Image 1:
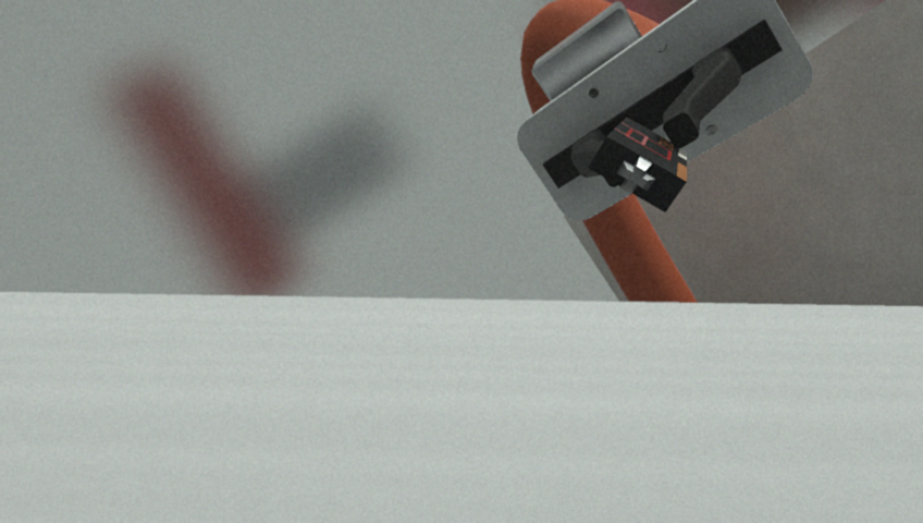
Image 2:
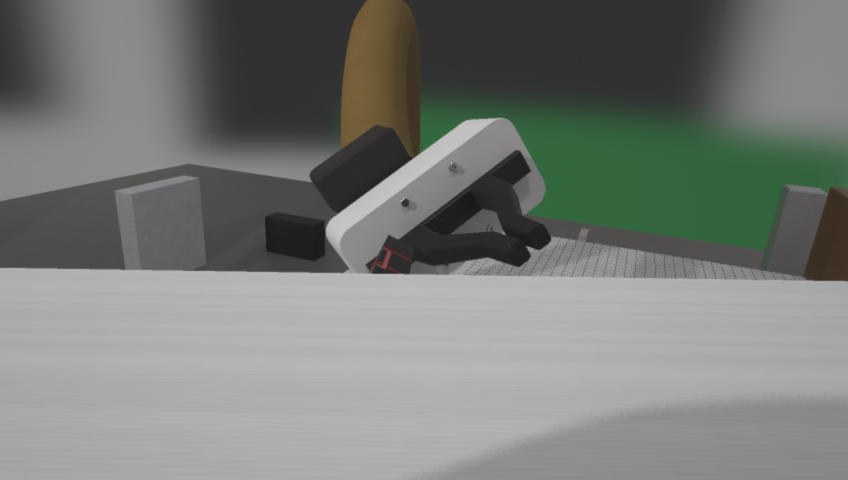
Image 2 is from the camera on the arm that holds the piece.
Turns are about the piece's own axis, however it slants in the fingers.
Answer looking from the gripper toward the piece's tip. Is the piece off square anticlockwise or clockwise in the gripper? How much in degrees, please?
28° clockwise
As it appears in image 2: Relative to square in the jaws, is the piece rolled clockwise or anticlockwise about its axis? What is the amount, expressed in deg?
28° clockwise
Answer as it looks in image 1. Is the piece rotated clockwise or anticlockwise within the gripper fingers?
Anticlockwise
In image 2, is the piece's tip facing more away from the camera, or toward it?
Away
